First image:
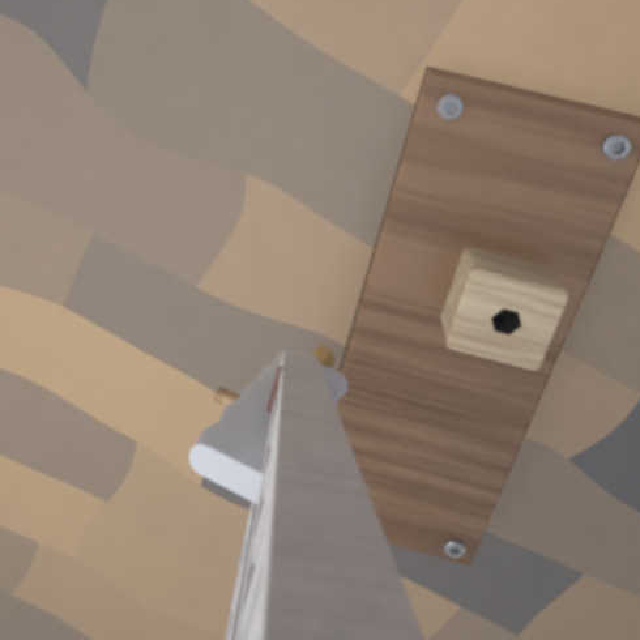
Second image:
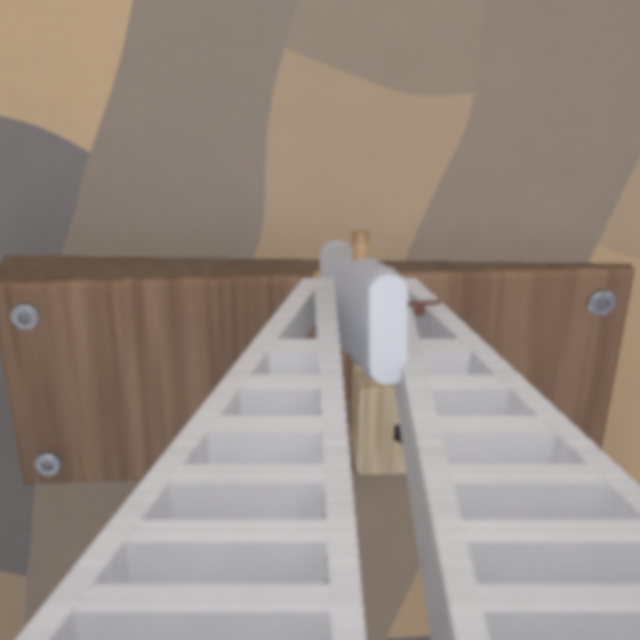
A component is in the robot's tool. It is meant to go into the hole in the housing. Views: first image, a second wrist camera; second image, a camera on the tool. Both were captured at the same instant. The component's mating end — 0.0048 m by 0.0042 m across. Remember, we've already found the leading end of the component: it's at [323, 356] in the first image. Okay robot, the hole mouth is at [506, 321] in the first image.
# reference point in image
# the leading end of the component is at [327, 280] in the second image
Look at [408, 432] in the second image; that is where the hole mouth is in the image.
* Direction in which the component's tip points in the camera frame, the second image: [-0.15, -0.20, 0.97]
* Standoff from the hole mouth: 3.2 mm

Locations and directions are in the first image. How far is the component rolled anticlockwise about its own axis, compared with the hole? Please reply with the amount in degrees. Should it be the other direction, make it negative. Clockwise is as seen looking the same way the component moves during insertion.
0.0
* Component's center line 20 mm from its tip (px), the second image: [357, 304]

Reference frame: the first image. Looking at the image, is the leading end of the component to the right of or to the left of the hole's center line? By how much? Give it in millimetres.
33.0 mm left

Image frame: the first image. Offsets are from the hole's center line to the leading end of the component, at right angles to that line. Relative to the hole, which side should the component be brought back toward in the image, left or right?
Right
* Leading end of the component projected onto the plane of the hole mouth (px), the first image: [325, 346]

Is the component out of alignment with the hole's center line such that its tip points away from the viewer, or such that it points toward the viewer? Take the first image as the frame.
Away
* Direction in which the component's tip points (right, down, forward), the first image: [0.33, -0.12, 0.93]

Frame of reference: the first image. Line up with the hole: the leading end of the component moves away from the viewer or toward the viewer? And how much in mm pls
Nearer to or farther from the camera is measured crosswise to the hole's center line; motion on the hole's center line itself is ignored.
3.0 mm toward

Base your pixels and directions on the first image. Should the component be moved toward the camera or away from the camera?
toward the camera
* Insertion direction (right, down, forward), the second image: [-0.05, -0.45, 0.89]
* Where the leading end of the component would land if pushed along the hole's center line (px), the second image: [325, 271]

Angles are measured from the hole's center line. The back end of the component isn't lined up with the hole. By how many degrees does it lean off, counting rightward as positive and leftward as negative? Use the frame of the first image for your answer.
-11.9°

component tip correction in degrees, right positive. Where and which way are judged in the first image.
-11.9
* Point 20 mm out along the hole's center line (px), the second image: [430, 508]
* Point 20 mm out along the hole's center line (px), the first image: [535, 394]

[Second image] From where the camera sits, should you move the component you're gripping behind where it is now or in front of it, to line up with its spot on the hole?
Behind

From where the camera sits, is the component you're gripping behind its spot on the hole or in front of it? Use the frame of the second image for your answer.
In front

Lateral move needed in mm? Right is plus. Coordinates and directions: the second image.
6.1 mm

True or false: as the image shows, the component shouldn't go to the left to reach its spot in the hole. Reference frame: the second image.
True
